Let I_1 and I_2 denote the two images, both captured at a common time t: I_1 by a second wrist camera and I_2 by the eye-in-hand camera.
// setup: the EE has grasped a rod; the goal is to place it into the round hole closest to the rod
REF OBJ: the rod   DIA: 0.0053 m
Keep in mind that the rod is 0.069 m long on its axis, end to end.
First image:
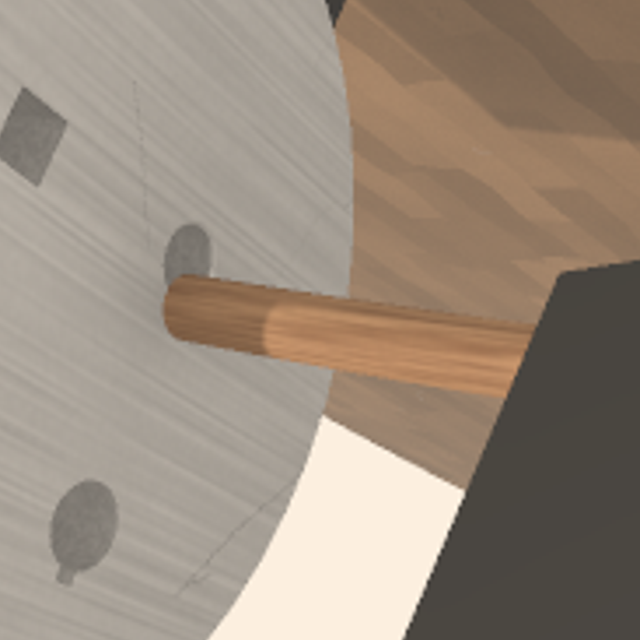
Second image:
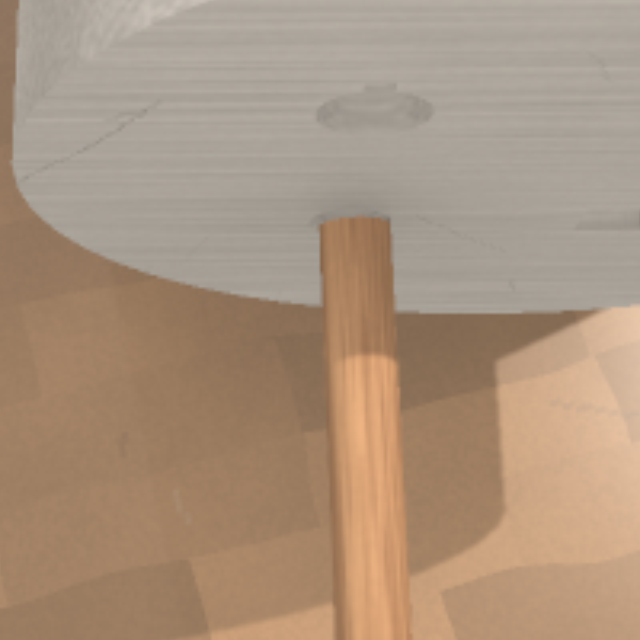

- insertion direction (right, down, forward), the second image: [-0.01, -0.95, 0.31]
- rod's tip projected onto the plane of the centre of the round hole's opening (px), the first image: (172, 303)
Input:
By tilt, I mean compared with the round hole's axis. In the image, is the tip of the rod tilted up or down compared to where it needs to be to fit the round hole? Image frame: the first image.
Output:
down
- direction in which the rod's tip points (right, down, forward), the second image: [-0.03, -0.96, 0.27]
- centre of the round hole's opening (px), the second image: (349, 222)
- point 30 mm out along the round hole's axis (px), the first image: (508, 325)
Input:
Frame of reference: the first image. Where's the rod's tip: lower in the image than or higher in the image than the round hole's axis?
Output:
lower
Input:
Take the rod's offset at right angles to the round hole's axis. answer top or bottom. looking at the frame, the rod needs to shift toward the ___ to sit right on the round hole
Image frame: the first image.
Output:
top
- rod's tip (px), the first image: (185, 307)
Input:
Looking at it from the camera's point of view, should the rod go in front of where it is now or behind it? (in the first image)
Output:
behind
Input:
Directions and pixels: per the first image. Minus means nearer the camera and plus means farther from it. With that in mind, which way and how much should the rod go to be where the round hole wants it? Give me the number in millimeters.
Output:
+1.1 mm
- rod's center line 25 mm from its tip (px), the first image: (450, 351)
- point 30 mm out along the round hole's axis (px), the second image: (362, 629)
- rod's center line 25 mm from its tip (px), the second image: (370, 575)
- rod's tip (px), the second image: (354, 225)
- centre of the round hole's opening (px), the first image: (190, 260)
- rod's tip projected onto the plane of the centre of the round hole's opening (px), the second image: (354, 206)
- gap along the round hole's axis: 1.5 mm
